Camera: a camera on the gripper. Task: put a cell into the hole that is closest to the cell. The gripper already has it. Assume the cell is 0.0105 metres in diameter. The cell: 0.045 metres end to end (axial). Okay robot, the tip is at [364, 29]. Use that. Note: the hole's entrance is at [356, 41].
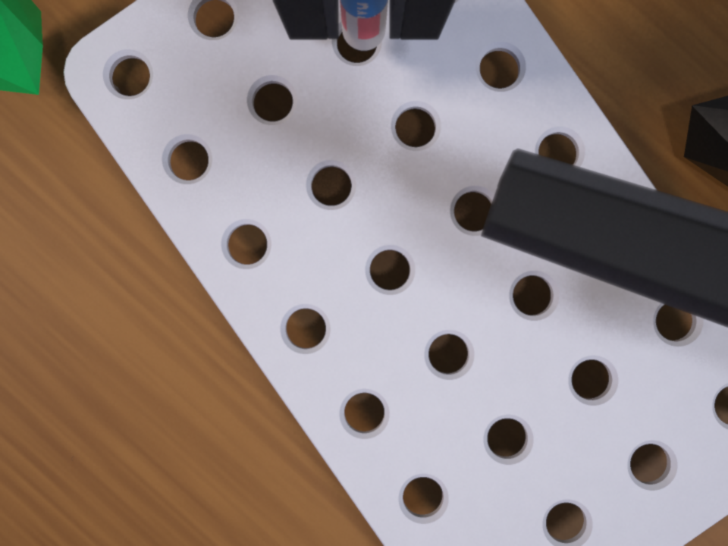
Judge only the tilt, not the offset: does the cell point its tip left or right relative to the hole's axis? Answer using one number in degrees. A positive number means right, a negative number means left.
0
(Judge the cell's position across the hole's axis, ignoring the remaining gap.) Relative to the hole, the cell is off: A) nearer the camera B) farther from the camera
A
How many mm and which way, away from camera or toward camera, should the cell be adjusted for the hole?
2 mm away from the camera.
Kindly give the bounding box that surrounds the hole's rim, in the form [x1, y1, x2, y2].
[336, 20, 377, 61]
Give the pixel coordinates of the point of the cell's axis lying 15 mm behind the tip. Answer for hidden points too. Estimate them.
[364, 4]
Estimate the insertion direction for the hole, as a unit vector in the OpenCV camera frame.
[0.00, 0.00, 1.00]
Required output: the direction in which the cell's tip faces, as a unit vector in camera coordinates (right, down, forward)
[0.00, 0.00, 1.00]
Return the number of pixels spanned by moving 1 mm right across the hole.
3.8
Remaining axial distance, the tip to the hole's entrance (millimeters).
15 mm
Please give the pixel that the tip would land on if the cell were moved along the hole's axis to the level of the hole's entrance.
[364, 50]
